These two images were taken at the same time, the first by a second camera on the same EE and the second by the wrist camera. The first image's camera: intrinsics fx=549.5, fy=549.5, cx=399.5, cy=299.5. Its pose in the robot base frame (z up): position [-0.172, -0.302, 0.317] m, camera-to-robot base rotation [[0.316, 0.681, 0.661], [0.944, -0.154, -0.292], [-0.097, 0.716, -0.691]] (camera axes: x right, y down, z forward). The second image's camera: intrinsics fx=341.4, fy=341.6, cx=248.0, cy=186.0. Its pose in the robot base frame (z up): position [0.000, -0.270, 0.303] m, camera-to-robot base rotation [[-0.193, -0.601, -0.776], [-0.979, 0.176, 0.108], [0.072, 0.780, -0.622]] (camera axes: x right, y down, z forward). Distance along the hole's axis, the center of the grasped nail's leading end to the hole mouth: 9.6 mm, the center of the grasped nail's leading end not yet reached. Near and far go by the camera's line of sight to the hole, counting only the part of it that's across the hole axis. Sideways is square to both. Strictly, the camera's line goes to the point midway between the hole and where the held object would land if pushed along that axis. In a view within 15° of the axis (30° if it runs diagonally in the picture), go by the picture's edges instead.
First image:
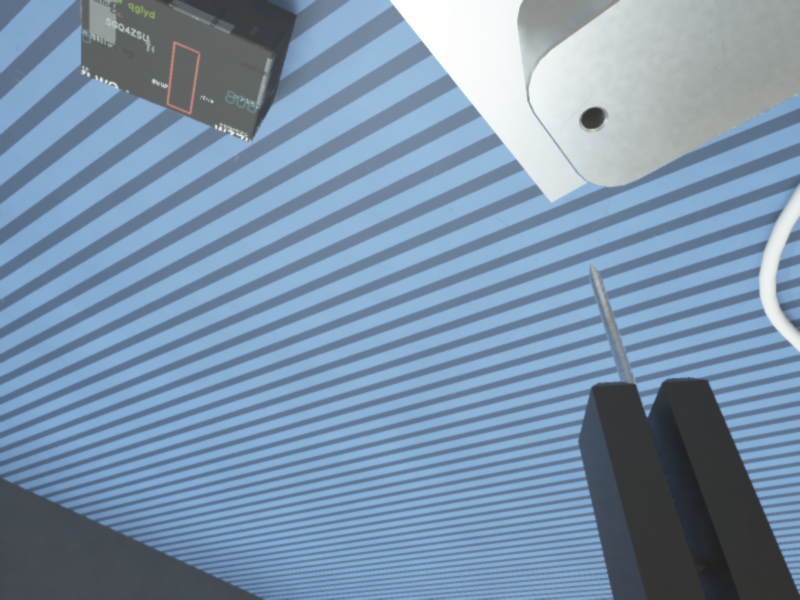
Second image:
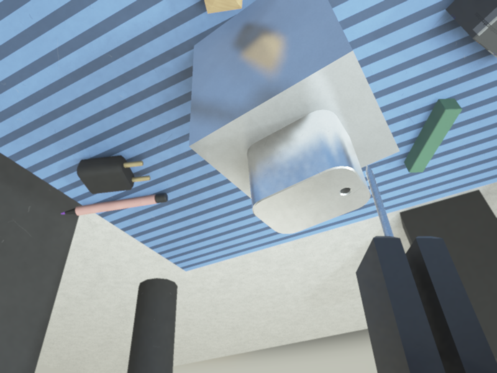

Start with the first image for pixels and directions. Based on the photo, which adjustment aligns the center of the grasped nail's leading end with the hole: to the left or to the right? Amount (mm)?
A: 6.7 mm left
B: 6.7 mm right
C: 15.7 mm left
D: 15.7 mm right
B
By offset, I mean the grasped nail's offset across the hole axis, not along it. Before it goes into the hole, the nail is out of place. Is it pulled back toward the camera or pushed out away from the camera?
Pushed out
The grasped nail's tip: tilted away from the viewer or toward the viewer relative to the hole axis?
toward
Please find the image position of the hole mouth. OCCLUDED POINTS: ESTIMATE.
(593, 119)
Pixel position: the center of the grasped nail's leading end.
(591, 264)
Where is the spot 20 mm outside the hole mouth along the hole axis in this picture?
(612, 182)
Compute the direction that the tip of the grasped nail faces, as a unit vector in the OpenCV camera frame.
[0.01, -0.75, 0.66]
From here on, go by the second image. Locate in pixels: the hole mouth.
(345, 191)
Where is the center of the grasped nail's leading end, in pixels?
(366, 165)
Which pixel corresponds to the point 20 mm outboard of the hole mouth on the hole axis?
(358, 234)
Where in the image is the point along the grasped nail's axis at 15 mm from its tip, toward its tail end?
(377, 200)
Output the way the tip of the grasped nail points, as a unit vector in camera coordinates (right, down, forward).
[0.01, -0.75, 0.66]
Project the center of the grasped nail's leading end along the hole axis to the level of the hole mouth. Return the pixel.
(359, 144)
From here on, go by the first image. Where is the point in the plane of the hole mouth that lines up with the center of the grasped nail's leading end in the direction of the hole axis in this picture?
(584, 234)
